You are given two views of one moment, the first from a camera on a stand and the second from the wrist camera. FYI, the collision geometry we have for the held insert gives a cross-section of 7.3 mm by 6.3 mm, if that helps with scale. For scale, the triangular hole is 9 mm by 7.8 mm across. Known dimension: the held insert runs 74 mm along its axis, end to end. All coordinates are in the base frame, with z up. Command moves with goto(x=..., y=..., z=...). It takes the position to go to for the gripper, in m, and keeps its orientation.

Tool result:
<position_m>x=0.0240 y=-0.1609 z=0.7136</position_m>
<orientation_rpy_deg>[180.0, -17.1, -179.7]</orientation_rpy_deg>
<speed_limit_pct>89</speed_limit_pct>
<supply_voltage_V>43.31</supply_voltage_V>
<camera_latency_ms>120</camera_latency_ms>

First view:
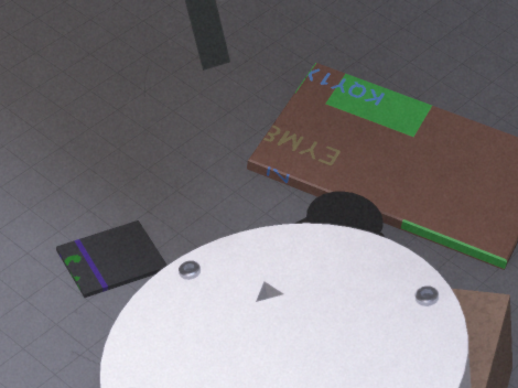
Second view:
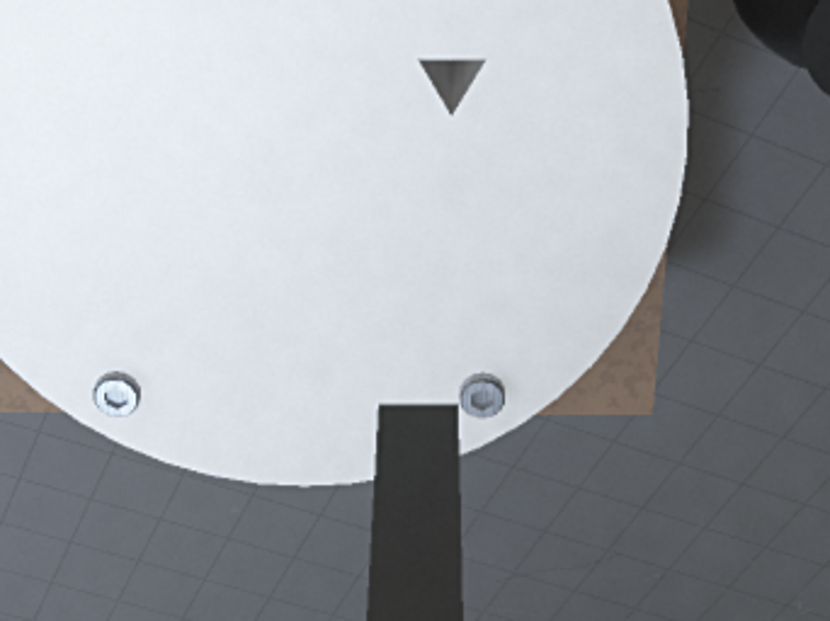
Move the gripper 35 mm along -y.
goto(x=0.0240, y=-0.1959, z=0.7136)
